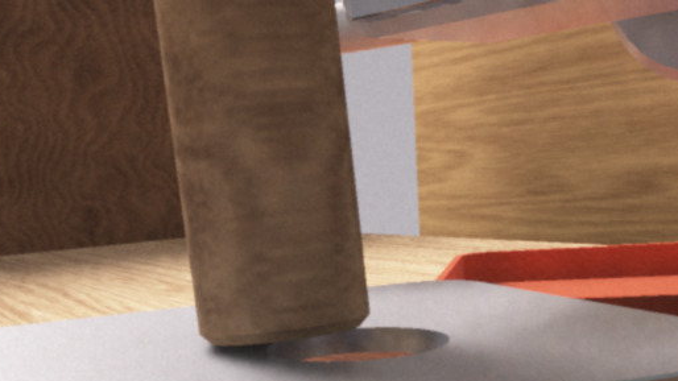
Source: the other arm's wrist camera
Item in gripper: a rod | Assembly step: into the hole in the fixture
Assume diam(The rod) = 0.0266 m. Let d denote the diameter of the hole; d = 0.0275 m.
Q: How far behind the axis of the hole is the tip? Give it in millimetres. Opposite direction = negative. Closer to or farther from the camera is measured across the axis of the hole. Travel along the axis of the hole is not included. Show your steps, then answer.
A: Tip at [286, 334], hole at [357, 342]
Gap along the axis ≈ 1.2 mm
Pushed straight in, it lands at [286, 341]
Its miss has a component of 5.7 px away from the viewer
Scale that way ≈ 1.14 px/mm
Offset = 5.7 / 1.14 = 5.0 mm
Final answer: 5.0

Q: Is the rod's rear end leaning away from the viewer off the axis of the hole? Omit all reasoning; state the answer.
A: Yes

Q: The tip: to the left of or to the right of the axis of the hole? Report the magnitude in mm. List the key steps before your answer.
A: Tip at [286, 334], hole at [357, 342]
Gap along the axis ≈ 1.2 mm
Pushed straight in, it lands at [286, 341]
Its miss has a component of 71.0 px to the left
Scale that way ≈ 6.55 px/mm
Offset = 71.0 / 6.55 = 10.8 mm
Final answer: 10.8 mm left

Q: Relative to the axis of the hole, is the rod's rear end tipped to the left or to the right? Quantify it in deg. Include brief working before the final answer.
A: Tip at [286, 334]
30 mm back along its center line: [261, 137]
If it were straight, that would be at [271, 135]
The difference has a component of 10.5 px to the left
At about 6.67 px/mm, that's 10.5 / 6.67 = 1.6 mm
Its rear end leans asin(1.6 / 30) = 3° that way, so its tip points to the right
Final answer: 3 degrees left
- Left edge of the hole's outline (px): [266, 348]
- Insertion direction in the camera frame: [0.07, 0.98, 0.21]
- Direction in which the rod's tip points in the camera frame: [0.12, 0.98, 0.13]
